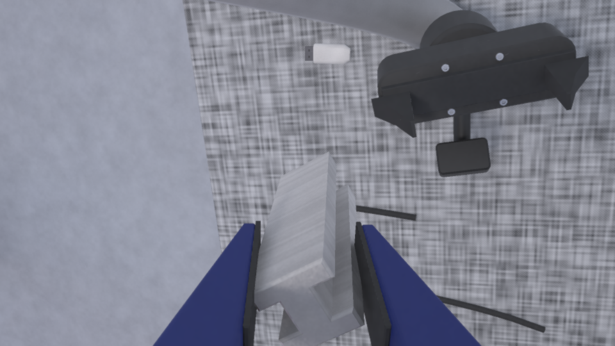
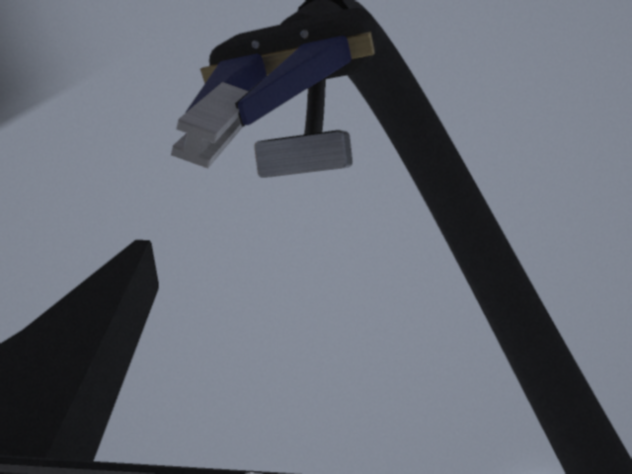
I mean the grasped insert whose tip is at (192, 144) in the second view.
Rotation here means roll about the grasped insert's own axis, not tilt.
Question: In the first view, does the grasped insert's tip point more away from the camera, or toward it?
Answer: Away

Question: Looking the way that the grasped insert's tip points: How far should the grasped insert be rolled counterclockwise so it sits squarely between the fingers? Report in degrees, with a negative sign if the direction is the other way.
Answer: -31.4

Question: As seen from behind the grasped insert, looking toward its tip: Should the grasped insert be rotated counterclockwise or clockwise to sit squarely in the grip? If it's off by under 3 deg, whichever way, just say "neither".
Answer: Clockwise

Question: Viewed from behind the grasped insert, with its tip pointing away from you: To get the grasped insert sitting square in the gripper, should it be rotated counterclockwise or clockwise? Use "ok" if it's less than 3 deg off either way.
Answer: Clockwise
